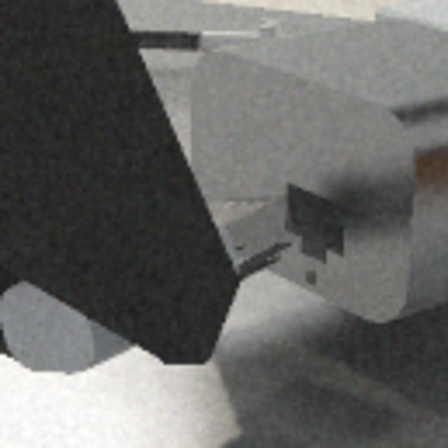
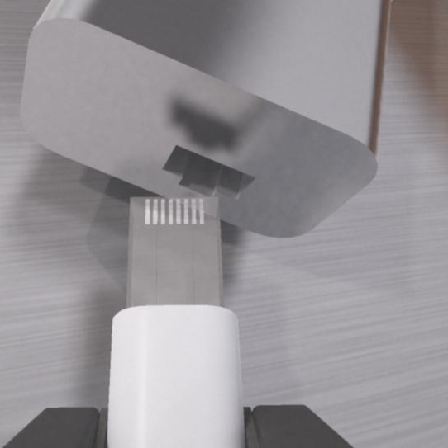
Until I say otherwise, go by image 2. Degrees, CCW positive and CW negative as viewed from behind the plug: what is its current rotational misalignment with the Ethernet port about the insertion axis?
17°
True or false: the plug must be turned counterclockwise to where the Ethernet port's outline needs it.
False
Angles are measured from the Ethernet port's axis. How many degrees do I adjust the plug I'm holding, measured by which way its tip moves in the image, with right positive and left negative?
16°
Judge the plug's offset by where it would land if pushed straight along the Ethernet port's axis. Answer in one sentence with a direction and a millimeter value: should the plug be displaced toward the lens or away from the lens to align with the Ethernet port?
It should be displaced 1 mm away from the lens.
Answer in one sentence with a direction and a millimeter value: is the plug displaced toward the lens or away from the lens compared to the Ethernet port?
It is displaced 1 mm toward the lens.
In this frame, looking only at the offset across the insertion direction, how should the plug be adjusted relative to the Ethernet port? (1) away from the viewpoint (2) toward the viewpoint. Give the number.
1
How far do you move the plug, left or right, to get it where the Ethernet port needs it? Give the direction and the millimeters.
3 mm right
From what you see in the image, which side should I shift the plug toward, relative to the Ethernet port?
The right
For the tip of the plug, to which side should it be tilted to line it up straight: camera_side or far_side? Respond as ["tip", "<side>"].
["tip", "far_side"]
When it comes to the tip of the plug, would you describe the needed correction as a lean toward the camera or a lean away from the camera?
Away
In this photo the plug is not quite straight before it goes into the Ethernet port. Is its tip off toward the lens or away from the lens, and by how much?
Toward the lens, 4°
